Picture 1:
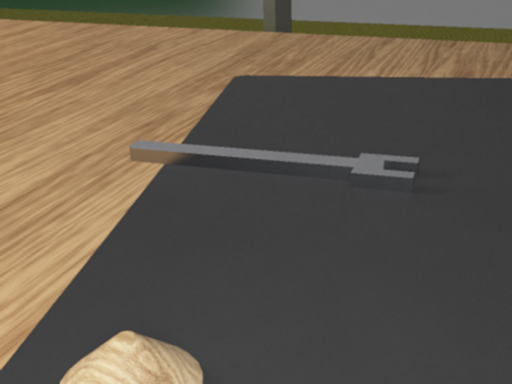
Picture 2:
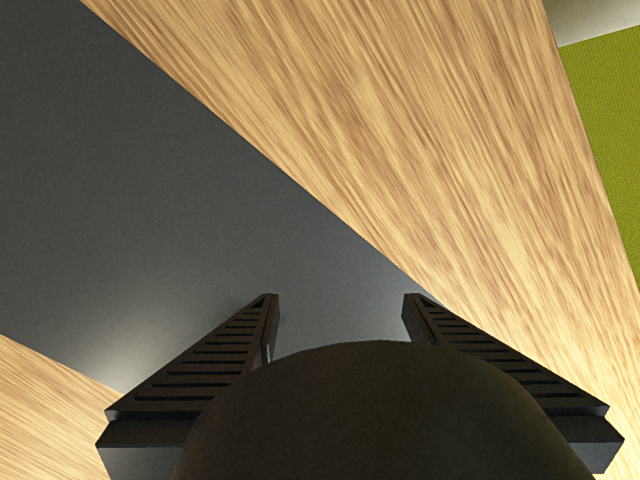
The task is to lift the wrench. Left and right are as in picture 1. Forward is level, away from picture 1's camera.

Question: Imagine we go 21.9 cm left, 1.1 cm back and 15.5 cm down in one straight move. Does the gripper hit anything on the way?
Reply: Yes
